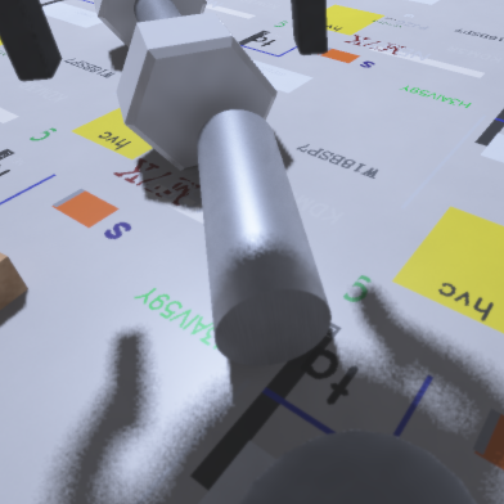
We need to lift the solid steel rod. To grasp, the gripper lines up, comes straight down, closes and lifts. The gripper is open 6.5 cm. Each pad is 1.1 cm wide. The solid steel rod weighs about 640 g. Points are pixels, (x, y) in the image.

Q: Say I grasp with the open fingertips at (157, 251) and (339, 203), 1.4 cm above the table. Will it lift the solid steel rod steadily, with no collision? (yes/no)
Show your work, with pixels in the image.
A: Way in: clear.
The fingers overlap it by 1.9 cm from their tips.
Width at the pads: 3.3 cm
Once gripped, the pads press on it about 5° from head-on.
Weight: about 640 g
Center of mass: (251, 217), 0.2 cm horizontally from the middle of where it's gripped
The pads can hold that.
Answer: yes
